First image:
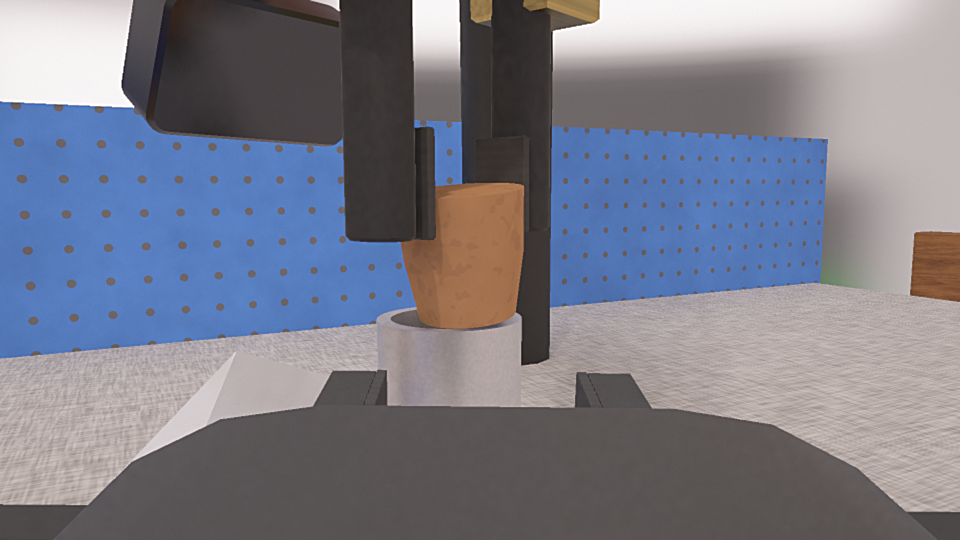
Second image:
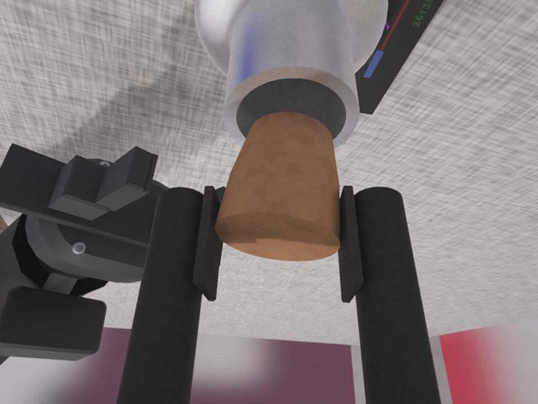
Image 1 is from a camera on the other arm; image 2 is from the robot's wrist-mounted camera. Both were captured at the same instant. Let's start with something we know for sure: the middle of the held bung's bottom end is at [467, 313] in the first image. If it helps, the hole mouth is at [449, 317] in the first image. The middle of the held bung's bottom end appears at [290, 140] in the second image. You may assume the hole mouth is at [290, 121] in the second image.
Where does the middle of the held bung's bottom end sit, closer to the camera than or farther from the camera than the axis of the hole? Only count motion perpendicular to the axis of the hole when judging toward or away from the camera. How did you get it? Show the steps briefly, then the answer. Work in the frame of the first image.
The first image: leading end at [467, 313], hole at [449, 317]
The second image: leading end at [290, 140], hole at [290, 121]
Let g be the gap along the axis, d the offset away from the first image's camera, and s the offset to the right in the first image
s ≈ 4.2 mm
In the first image it looks 0.7 mm out along the axis: 0.98 g + 0.18 d = 0.7
In the second image it looks -0.2 mm across the axis (right is positive): 0.74 d + 0.67 s = -0.2
Solving: g = 1.5 mm, d = -4.1 mm
Final answer: closer
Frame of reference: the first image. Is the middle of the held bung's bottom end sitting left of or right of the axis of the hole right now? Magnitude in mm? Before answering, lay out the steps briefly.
Leading end at [467, 313], hole at [449, 317]
Gap along the axis ≈ 1.5 mm
Pushed straight in, it lands at [467, 320]
Its miss has a component of 18.1 px right
Scale that way ≈ 4.27 px/mm
Offset = 18.1 / 4.27 = 4.2 mm
Final answer: 4.2 mm right
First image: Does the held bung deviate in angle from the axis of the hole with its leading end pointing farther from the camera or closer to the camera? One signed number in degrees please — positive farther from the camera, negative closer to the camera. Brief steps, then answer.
If it were straight, the held bung would be seen about 80° from end-on
It's seen about 74° from end-on
Its rear end leans 80 - 74 = 6° closer to the camera, so its leading end points farther from the camera
Final answer: 6
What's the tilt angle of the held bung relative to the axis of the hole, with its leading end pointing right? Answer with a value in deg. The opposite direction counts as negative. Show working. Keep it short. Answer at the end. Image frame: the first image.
Leading end at [467, 313]
20 mm back along its center line: [461, 228]
If it were straight, that would be at [466, 227]
The difference has a component of 5.6 px left
At about 4.42 px/mm, that's 5.6 / 4.42 = 1.3 mm
Its rear end leans asin(1.3 / 20) = 4° that way, so its leading end points right
Final answer: 4
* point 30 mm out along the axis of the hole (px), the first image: [448, 189]
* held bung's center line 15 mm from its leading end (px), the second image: [283, 189]
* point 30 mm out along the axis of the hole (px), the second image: [291, 229]
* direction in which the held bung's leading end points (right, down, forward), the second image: [0.14, -0.88, 0.46]
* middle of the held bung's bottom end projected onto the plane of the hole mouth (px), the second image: [290, 136]
